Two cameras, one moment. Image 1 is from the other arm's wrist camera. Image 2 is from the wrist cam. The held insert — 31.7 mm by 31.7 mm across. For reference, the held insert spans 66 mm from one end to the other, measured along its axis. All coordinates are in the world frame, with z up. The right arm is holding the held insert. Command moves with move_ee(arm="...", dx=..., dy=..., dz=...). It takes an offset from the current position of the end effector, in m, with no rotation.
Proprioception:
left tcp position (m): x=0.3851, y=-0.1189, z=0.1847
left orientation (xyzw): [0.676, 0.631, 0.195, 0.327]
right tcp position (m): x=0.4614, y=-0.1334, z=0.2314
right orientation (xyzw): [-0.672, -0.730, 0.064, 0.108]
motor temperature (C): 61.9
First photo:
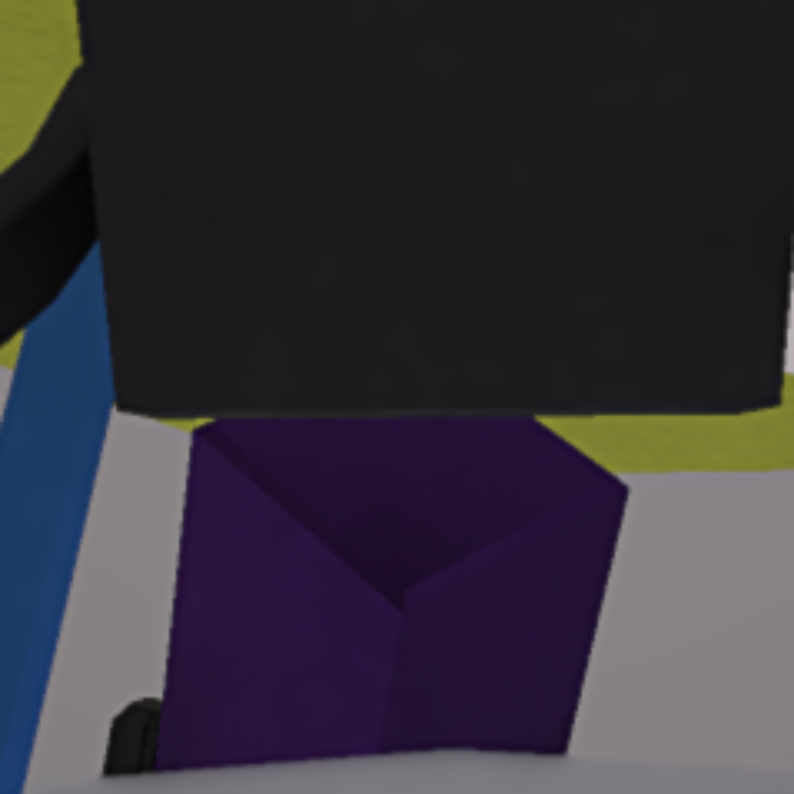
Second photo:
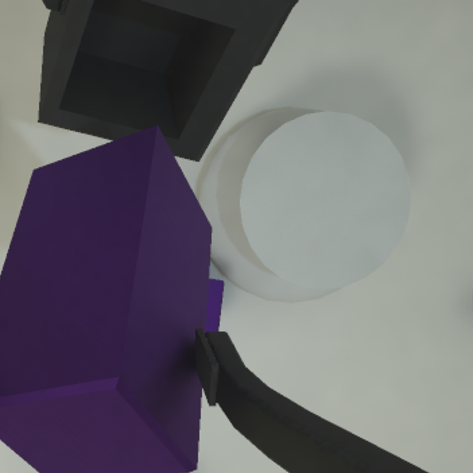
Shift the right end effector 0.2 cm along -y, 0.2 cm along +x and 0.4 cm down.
move_ee(arm="right", dx=0.0020, dy=-0.0020, dz=-0.0040)

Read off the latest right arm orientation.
[-0.672, -0.730, 0.064, 0.108]
